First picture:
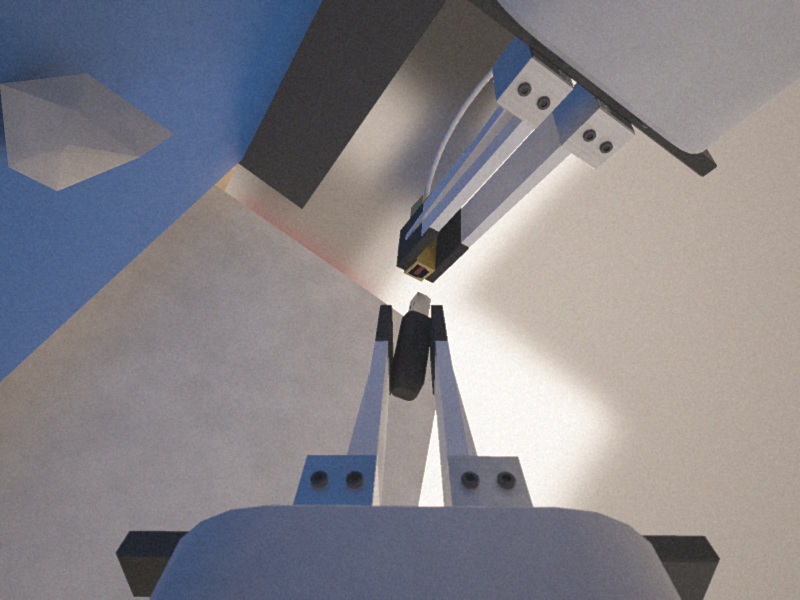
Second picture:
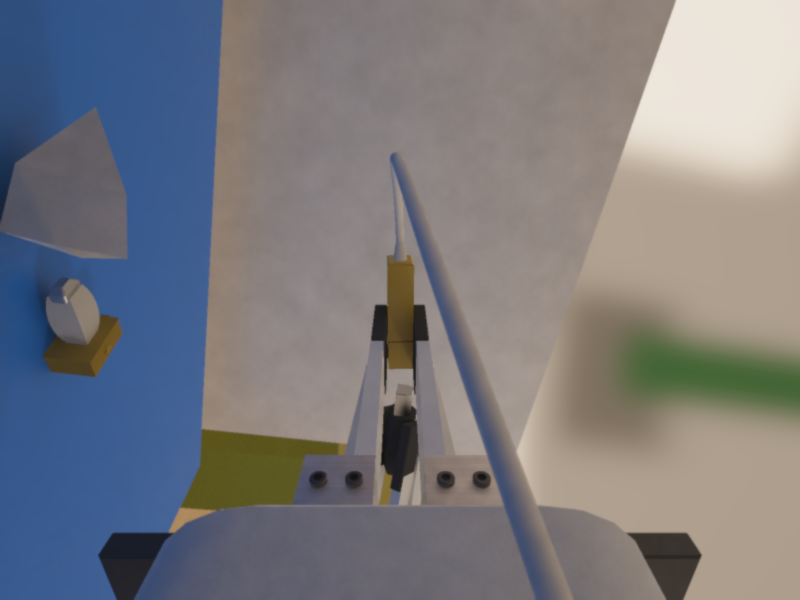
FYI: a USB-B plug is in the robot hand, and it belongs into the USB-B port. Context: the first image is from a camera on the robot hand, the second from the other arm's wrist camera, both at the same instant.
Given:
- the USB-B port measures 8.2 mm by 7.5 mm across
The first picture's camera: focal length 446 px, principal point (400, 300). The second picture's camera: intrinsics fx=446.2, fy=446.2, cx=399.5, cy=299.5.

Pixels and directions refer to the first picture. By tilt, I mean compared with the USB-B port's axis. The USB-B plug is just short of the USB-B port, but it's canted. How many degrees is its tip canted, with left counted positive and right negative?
-4.2°
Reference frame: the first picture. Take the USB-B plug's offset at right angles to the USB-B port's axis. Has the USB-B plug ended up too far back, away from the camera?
Yes
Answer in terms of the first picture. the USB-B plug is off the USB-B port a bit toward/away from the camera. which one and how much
away, 1.2 mm
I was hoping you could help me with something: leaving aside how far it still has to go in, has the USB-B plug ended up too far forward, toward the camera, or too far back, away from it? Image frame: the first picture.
back
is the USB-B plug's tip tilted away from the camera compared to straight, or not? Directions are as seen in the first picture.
yes
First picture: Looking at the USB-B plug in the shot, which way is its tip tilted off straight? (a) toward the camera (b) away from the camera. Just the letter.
b
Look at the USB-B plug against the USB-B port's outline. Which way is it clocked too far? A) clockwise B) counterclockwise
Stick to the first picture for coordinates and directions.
B
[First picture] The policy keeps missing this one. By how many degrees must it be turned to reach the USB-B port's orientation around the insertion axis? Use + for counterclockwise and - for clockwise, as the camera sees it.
-9.1°
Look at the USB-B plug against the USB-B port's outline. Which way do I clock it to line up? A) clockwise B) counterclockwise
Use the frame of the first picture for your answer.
A
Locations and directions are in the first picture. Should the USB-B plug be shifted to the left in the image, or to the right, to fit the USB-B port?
It should be shifted to the left.
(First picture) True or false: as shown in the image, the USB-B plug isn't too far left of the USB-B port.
True
